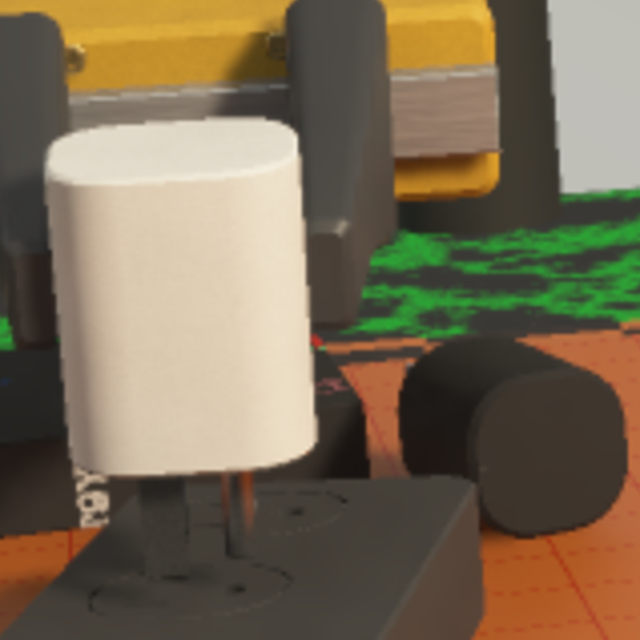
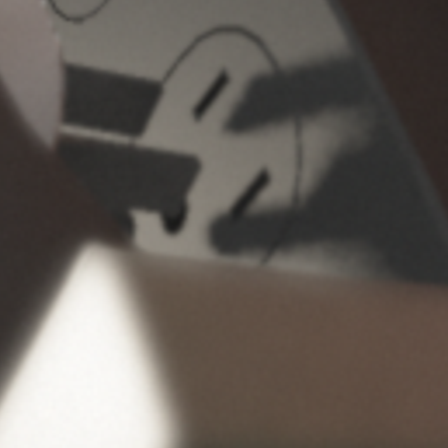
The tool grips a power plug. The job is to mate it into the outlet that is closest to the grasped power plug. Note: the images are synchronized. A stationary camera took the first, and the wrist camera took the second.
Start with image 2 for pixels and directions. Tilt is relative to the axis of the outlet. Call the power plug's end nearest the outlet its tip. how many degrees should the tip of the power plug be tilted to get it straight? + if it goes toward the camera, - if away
-6.5°
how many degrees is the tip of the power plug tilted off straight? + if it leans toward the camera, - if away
+6.5°
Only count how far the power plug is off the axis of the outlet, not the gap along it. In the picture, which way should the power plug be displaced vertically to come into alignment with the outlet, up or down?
Up
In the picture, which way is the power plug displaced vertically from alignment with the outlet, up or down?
Down
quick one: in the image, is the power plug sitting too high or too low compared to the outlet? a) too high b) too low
b
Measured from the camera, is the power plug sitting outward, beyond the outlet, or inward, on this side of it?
Outward
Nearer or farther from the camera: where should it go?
nearer
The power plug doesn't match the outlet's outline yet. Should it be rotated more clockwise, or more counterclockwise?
It should be rotated more clockwise.
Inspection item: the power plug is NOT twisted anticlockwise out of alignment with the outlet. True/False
False
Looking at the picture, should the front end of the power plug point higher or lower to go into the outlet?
higher
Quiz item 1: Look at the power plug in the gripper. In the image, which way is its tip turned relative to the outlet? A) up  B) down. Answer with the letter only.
B
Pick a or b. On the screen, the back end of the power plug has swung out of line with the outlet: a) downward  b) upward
b
